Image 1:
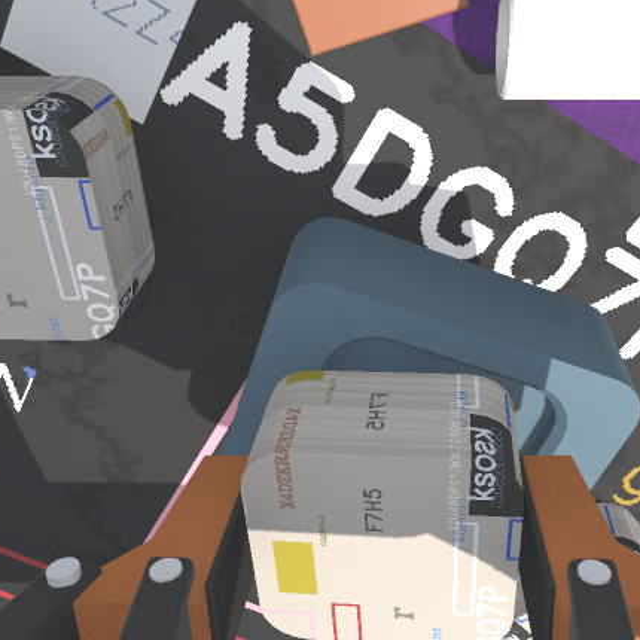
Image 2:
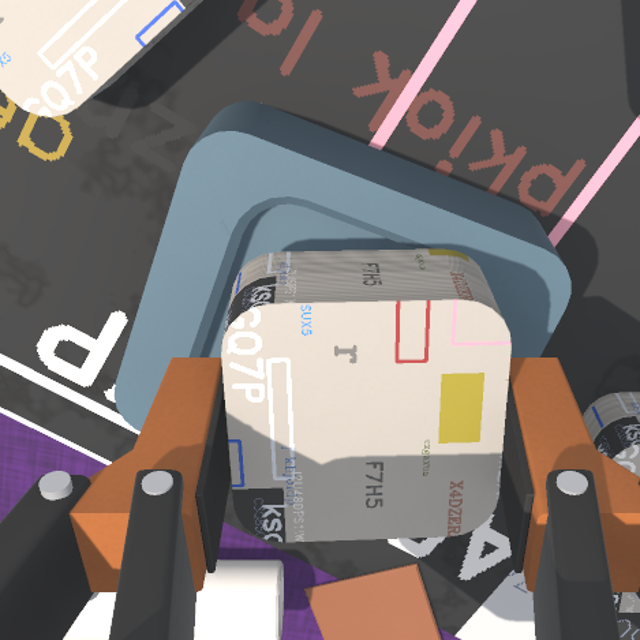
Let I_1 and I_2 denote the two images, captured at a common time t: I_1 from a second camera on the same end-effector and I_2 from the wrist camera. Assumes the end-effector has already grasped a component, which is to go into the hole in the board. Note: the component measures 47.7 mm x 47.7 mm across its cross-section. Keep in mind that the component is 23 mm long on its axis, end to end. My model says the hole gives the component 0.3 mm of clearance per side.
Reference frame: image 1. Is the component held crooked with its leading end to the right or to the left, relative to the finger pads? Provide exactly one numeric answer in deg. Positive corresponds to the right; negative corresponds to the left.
3
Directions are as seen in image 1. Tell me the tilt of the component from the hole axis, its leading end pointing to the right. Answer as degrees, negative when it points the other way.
3
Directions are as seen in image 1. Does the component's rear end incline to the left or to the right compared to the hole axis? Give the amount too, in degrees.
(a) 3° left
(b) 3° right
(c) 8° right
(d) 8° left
a
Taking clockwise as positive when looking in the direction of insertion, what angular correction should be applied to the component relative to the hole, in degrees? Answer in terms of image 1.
22°
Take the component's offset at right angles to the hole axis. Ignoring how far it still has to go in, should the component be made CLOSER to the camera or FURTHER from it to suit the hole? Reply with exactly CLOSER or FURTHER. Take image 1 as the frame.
FURTHER
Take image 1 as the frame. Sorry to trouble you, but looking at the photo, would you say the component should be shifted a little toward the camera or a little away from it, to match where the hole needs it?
away
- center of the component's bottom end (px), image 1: [392, 467]
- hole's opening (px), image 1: [417, 456]
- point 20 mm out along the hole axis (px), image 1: [418, 530]
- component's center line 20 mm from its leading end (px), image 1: [384, 544]
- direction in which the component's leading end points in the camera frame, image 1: [0.08, -0.49, 0.87]
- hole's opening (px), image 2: [334, 347]
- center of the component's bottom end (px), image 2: [360, 365]
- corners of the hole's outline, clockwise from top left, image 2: [257, 192], [496, 282], [399, 479], [182, 407]
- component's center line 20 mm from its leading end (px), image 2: [366, 419]
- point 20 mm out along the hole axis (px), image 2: [331, 394]
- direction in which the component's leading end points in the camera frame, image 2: [-0.05, -0.46, 0.89]
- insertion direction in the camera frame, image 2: [-0.01, -0.44, 0.90]
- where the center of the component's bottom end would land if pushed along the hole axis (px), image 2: [360, 354]
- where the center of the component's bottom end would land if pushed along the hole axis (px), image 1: [392, 450]
